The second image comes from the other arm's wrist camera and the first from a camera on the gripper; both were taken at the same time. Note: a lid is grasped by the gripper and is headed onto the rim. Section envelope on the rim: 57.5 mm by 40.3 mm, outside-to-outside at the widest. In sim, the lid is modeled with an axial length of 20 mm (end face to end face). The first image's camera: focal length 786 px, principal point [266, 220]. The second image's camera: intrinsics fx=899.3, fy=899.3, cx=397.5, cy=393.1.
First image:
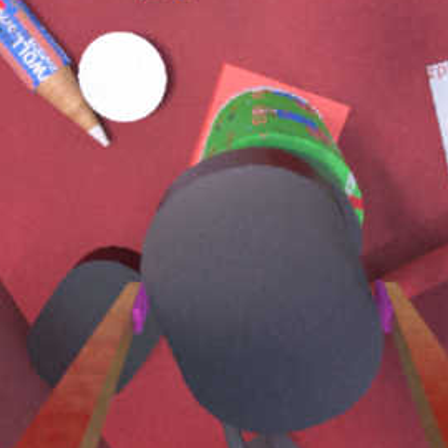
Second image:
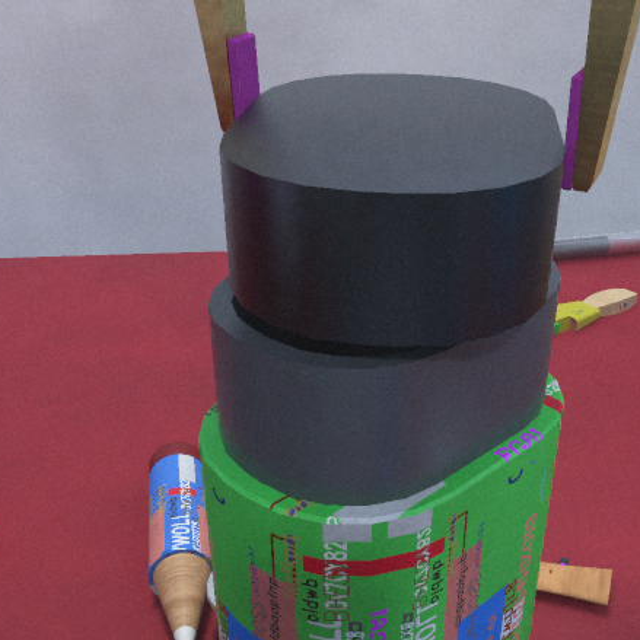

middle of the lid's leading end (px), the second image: [395, 251]
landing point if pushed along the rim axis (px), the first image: [263, 268]
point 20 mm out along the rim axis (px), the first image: [267, 311]
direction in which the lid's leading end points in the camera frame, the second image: [-0.03, 0.85, 0.52]
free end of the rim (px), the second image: [392, 282]

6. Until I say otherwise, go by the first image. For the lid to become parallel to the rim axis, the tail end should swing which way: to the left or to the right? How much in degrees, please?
0 degrees

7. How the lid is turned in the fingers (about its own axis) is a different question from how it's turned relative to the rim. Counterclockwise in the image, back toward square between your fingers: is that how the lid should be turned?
No

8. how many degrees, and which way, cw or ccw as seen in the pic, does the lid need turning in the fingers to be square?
20° cw
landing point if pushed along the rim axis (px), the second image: [395, 275]
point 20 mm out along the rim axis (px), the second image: [395, 153]
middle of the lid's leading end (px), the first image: [263, 274]

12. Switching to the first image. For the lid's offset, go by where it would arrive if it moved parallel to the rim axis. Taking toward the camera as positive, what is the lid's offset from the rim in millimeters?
2.7 mm

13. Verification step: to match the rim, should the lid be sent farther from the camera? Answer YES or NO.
YES

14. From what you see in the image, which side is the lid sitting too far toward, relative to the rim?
The left

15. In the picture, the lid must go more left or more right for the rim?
More right
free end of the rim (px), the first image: [266, 279]

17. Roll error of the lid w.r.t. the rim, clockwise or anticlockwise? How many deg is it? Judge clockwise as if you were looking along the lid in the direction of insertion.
anticlockwise, 39 degrees

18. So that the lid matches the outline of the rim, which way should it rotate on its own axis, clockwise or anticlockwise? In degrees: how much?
clockwise, 39 degrees
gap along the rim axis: 4.0 mm
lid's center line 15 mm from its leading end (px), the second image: [398, 154]
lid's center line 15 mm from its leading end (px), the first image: [264, 298]
